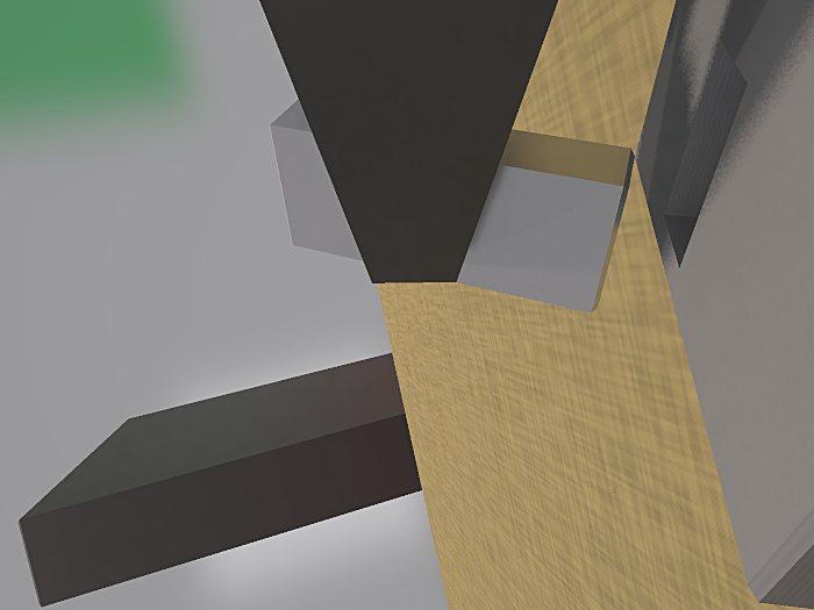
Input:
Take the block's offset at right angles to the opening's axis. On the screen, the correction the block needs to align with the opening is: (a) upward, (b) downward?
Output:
(a) upward

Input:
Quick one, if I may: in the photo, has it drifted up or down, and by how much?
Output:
Down, 10.2 mm

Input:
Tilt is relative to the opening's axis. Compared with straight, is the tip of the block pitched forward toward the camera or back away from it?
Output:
The tip is pitched forward toward the camera.

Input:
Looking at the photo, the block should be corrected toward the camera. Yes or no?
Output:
Yes

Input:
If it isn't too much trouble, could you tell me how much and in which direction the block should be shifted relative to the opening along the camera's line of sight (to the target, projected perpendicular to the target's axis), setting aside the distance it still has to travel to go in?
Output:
13.9 mm toward the camera

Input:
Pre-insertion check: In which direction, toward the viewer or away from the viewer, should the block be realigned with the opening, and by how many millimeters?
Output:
Toward the viewer, 13.9 mm

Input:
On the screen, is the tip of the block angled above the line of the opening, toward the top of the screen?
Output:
No

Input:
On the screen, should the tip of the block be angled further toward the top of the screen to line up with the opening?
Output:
Yes
